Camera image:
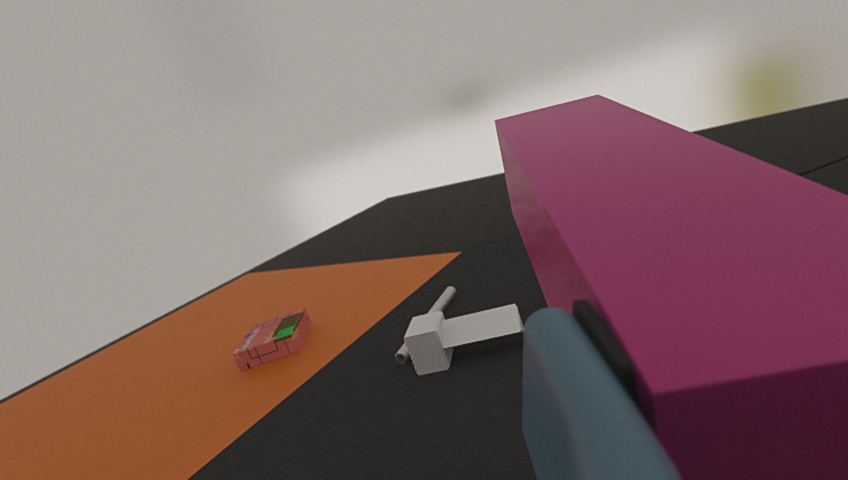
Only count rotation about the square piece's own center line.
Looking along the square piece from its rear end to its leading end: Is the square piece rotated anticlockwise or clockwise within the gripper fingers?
anticlockwise
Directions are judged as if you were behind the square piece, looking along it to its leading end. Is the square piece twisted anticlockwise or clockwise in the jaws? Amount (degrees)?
anticlockwise, 11.9°
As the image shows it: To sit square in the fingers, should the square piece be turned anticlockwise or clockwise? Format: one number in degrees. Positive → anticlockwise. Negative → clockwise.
-11.9
